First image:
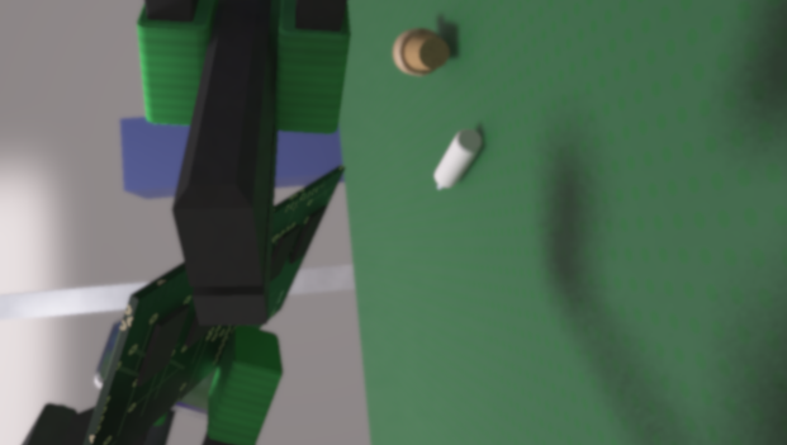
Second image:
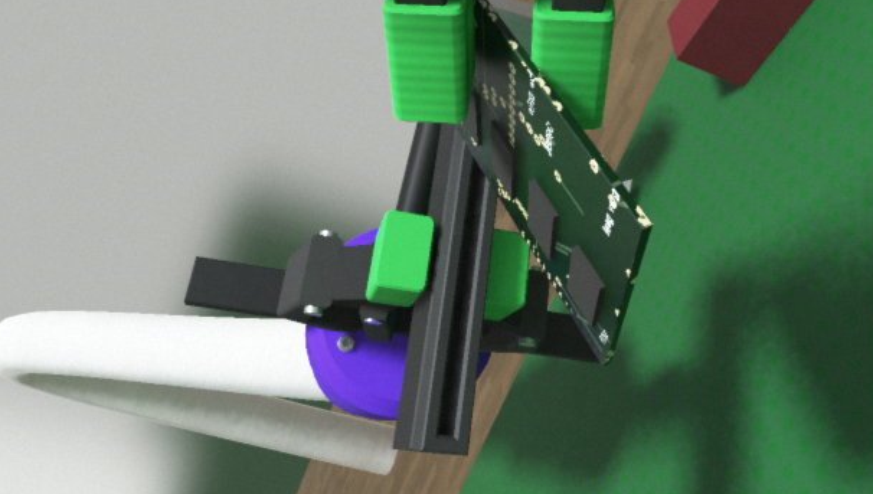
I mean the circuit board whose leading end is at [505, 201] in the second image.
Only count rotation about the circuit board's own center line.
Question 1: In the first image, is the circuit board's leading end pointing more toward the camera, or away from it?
Toward

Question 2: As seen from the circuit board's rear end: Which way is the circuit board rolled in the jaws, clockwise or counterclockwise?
Counterclockwise

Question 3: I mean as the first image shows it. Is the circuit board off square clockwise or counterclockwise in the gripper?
Clockwise

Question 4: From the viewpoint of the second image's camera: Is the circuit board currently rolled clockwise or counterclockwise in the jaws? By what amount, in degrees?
Counterclockwise, 31°
